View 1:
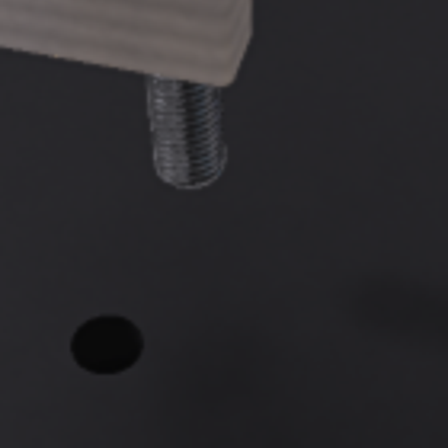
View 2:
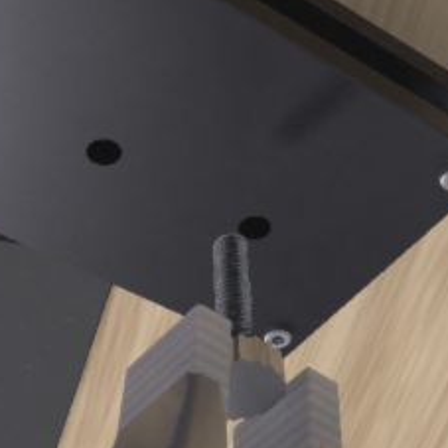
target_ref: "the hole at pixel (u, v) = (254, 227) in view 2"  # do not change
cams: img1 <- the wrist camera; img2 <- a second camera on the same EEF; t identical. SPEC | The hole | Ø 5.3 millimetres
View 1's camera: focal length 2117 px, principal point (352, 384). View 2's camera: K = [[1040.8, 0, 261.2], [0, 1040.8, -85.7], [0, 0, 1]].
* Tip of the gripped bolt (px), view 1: (190, 163)
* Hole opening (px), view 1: (107, 344)
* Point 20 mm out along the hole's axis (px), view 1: (79, 166)
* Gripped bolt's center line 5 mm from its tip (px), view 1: (186, 116)
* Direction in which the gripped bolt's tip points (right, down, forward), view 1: [-0.01, 0.55, 0.83]
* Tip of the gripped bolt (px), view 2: (230, 244)
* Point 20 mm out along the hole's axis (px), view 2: (263, 337)
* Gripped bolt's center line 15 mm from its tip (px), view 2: (234, 334)
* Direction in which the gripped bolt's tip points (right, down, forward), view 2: [-0.06, -0.50, 0.86]
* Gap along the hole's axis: 11.1 mm
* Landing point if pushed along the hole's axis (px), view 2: (227, 187)
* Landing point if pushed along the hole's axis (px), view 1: (198, 260)
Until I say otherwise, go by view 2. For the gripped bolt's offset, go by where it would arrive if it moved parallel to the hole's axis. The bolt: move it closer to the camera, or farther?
Farther
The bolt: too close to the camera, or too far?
Too close
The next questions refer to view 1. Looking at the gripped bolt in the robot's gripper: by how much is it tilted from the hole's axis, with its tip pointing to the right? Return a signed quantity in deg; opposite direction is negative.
0
